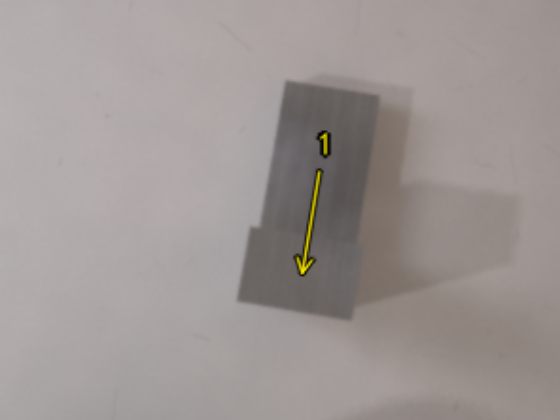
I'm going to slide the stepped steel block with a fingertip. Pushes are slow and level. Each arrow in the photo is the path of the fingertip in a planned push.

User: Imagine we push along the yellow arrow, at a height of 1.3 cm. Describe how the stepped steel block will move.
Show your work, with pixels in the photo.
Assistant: The push goes from (319, 171) to (302, 273).
In the photo, it goes mostly down.
The center of mass is at (308, 229).
The push's line passes through the center of mass.
Pushing down, through the center of mass, slides it with almost no turn.
Answer: It slides along with almost no turn.
